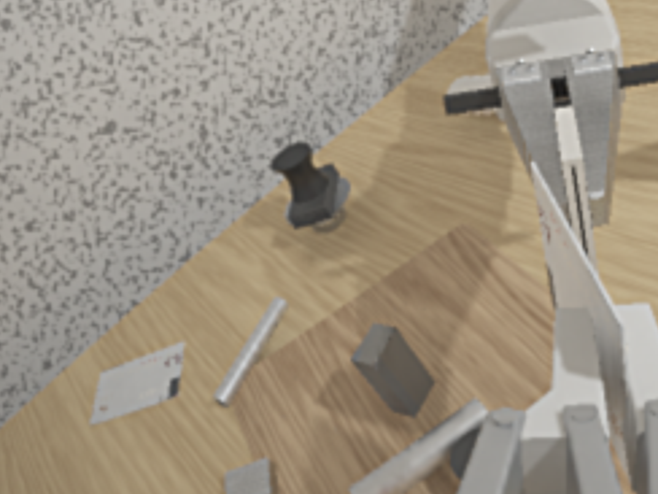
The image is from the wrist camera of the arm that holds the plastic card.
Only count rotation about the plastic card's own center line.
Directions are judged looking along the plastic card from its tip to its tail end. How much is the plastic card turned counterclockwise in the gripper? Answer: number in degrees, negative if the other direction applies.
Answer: -6
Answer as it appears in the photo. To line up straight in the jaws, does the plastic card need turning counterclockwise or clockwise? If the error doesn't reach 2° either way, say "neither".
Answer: clockwise
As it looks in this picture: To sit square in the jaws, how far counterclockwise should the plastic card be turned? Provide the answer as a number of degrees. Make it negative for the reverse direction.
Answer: -6
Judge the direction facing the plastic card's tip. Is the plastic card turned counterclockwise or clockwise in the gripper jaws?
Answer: clockwise
